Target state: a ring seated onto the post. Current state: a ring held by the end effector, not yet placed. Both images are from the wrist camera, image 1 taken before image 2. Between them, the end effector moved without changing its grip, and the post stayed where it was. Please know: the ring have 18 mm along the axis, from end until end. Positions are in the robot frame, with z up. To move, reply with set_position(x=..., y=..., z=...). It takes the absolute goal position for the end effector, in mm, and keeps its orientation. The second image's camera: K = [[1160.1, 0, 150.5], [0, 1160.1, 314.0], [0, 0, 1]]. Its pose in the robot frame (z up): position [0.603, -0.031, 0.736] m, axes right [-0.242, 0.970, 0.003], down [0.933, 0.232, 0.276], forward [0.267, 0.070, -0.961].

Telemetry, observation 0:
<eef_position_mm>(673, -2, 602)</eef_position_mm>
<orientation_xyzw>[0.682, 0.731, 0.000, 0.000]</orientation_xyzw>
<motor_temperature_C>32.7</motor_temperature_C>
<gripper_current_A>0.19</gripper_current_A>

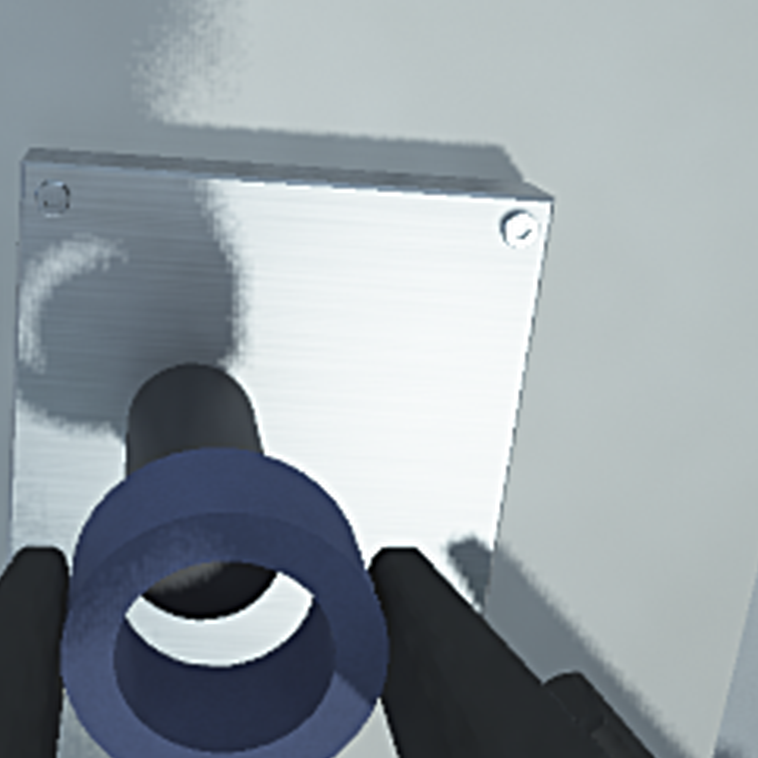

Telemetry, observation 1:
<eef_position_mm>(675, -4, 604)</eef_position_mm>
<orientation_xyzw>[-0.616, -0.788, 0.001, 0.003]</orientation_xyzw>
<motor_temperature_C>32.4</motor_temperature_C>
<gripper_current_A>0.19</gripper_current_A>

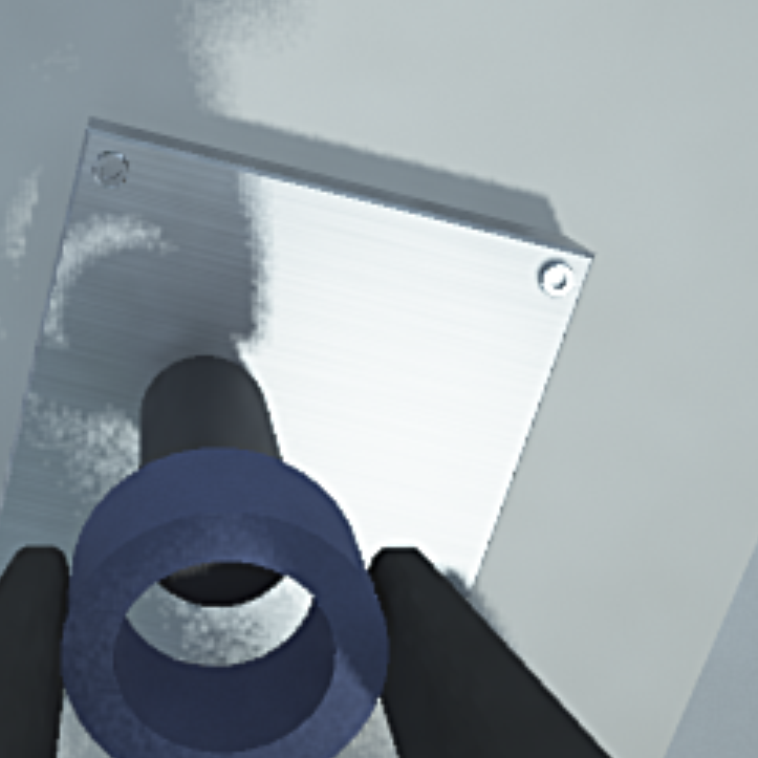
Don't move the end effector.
set_position(x=675, y=-4, z=604)
